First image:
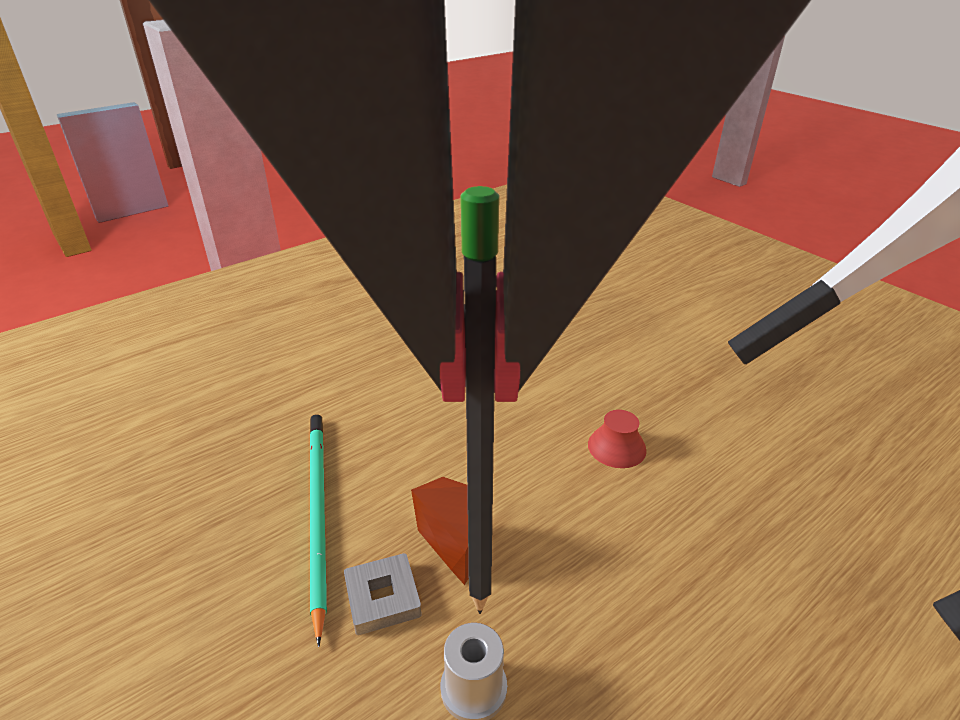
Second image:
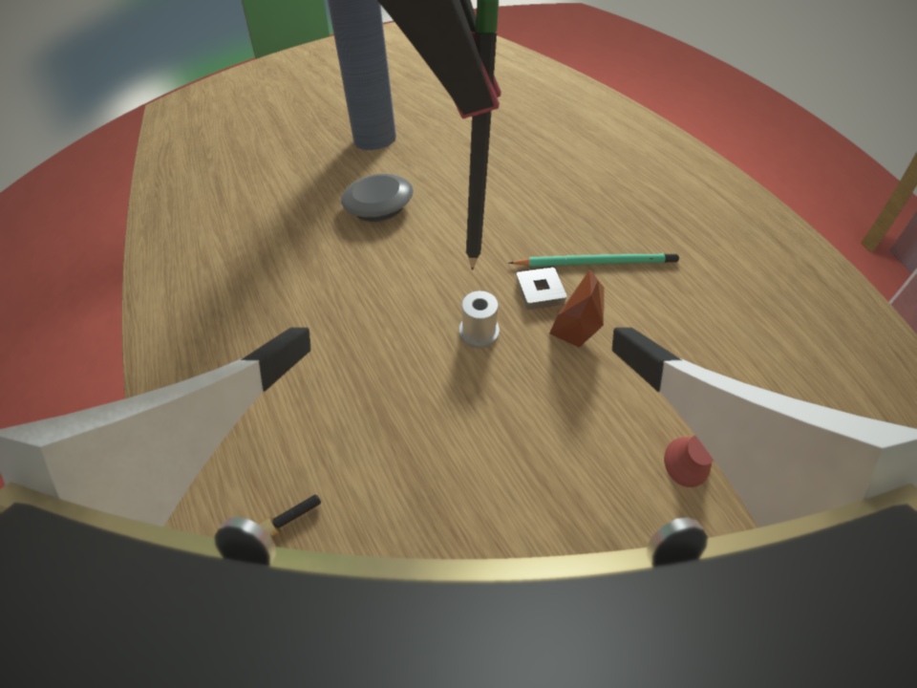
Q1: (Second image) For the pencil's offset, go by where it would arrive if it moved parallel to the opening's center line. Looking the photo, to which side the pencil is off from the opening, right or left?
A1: Left
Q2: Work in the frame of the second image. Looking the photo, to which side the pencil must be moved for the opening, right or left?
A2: Right
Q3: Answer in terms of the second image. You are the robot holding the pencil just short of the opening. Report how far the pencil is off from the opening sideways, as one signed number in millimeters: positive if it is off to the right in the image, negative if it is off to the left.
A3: -5 mm
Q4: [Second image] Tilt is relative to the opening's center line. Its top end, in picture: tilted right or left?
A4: right
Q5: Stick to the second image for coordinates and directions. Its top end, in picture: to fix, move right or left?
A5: left
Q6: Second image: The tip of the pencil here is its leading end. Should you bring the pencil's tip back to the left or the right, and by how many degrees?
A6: The right, 2°
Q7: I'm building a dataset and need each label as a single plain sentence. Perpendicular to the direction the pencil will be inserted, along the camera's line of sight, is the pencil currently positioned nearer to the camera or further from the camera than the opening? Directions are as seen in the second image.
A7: It is positioned nearer to the camera.
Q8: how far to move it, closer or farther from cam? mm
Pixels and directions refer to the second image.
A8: farther, 2 mm
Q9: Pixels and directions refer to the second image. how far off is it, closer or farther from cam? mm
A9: closer, 2 mm
